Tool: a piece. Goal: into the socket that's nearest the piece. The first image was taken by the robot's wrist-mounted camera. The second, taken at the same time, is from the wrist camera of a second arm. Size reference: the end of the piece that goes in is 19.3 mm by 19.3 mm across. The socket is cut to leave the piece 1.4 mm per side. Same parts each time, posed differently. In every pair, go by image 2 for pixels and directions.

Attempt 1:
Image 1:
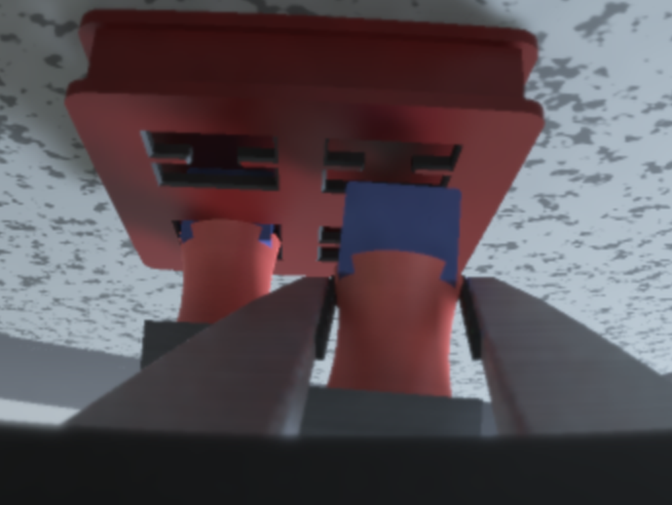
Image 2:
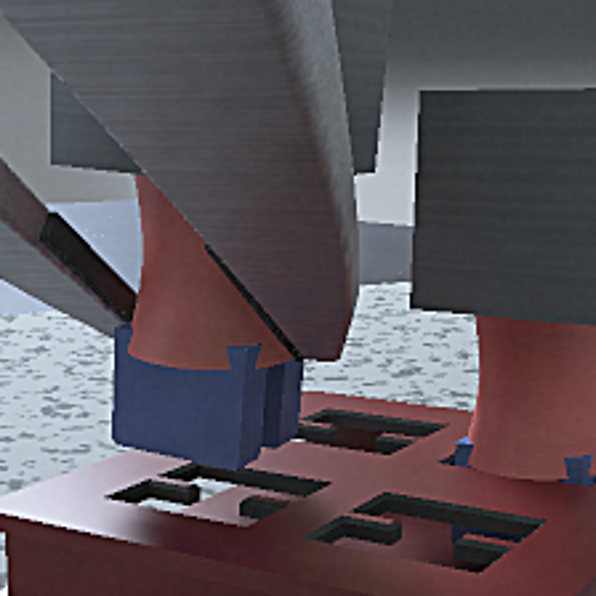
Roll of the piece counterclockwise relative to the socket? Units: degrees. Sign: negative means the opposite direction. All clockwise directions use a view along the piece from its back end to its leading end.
6
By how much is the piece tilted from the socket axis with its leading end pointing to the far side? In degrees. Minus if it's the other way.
2
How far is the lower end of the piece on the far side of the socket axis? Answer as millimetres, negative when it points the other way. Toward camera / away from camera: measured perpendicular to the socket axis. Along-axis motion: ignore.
3
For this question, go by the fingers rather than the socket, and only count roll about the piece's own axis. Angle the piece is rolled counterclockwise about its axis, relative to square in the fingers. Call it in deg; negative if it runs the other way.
0
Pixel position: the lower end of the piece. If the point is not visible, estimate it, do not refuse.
(206, 441)
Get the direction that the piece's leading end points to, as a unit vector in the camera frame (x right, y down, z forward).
[-0.06, 0.94, 0.35]

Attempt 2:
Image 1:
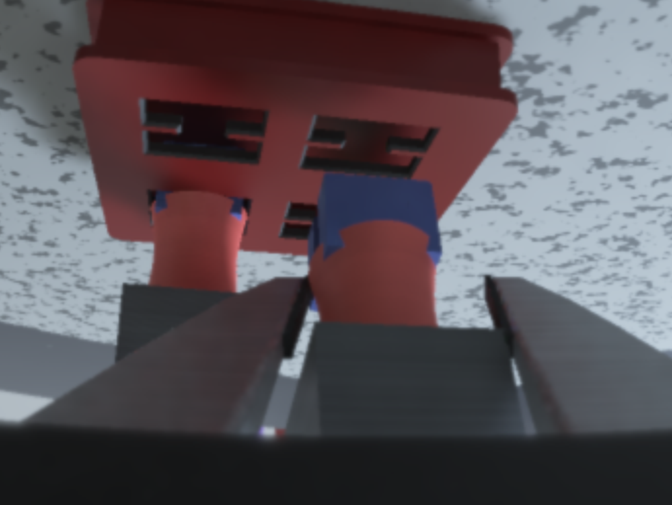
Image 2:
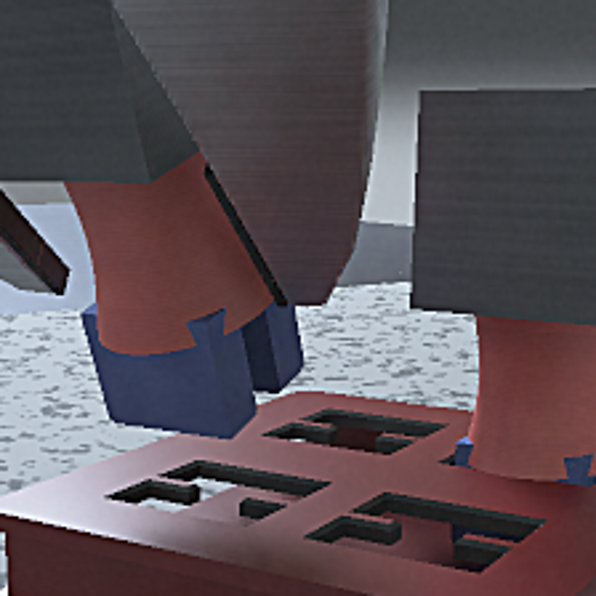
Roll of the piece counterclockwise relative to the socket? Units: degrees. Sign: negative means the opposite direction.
-1
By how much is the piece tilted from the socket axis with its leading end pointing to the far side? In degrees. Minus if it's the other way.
15
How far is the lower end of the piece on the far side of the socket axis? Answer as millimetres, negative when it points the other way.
-2
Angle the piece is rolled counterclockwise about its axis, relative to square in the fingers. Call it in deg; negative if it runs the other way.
-13
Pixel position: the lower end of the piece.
(209, 397)
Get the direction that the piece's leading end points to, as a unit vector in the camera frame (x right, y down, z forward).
[0.19, 0.82, 0.53]

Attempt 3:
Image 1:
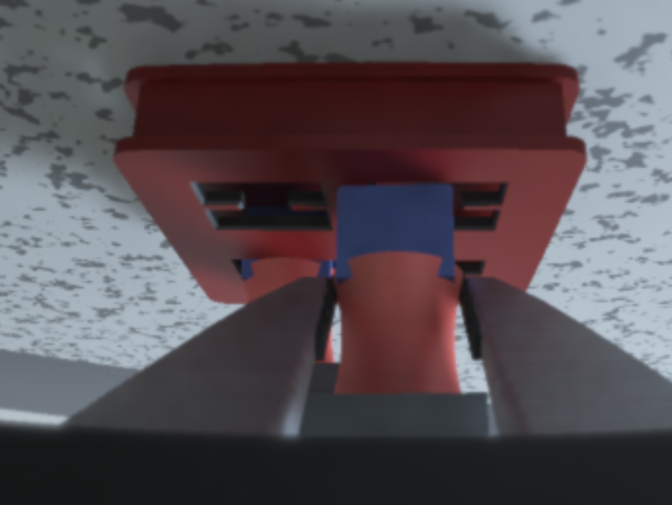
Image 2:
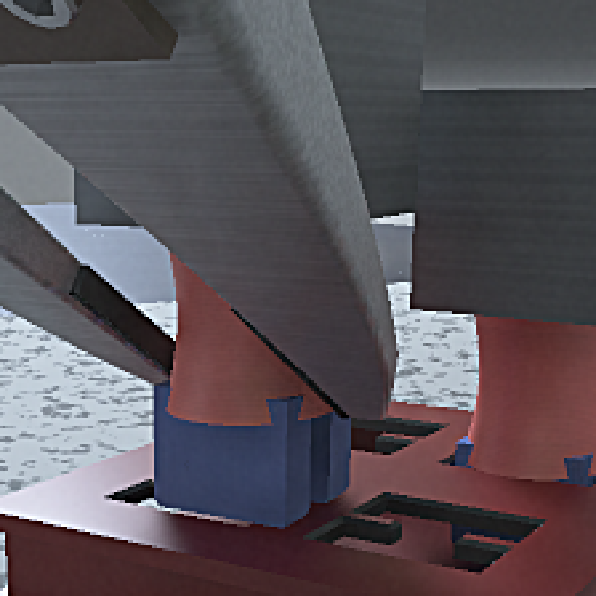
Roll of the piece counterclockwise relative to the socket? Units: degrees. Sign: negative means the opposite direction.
3
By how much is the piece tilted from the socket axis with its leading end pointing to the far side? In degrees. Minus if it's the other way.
0
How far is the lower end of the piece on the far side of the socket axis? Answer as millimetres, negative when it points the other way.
-6
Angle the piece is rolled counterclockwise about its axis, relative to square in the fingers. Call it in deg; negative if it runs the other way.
3
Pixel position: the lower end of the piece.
(254, 498)
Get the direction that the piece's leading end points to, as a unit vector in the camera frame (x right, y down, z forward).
[0.00, 0.95, 0.31]
